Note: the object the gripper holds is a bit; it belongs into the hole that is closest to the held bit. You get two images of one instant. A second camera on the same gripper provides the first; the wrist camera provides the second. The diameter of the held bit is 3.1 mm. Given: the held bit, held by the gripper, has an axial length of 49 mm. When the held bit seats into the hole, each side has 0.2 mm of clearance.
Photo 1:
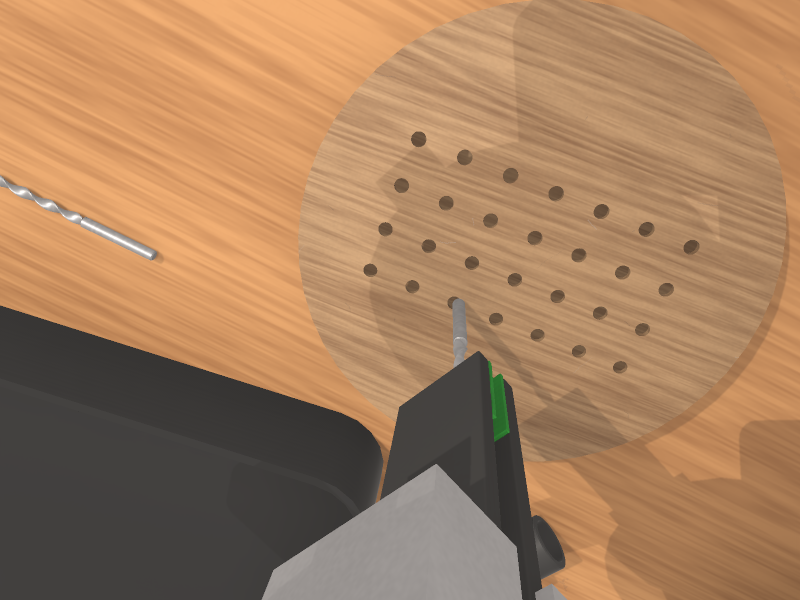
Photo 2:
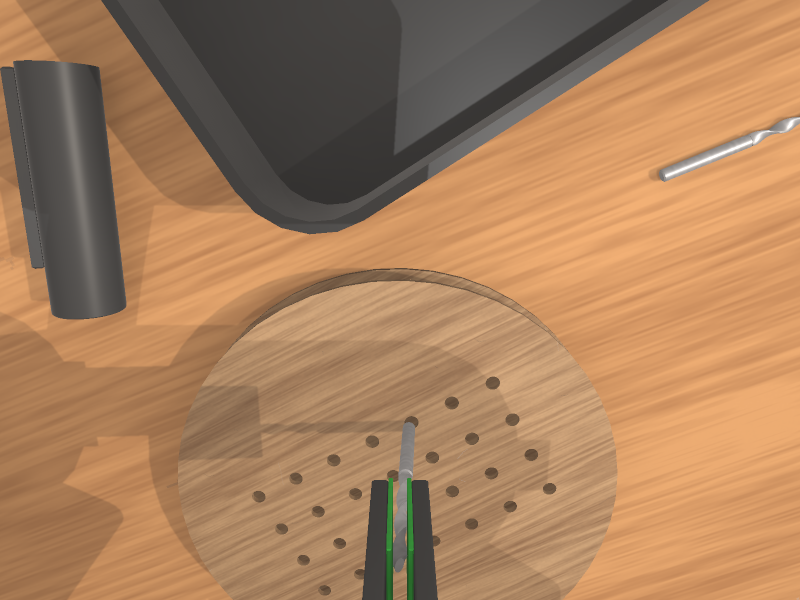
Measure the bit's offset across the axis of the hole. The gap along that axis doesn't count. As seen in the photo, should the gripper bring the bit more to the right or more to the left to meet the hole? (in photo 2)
It should bring it more to the right.
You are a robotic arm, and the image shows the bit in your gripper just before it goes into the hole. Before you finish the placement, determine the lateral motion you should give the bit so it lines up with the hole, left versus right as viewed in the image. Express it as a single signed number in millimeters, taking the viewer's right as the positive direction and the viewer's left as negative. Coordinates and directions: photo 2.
+1 mm
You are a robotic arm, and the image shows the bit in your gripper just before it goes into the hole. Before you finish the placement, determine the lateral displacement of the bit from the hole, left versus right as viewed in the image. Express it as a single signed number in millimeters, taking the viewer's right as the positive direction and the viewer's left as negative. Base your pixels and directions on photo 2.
-1 mm
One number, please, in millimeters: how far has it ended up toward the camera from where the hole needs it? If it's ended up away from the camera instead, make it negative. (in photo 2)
-1 mm
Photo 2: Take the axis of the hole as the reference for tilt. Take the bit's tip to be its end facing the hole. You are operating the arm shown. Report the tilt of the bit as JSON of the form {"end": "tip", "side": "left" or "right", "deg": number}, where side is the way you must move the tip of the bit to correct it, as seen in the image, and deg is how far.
{"end": "tip", "side": "left", "deg": 2.8}
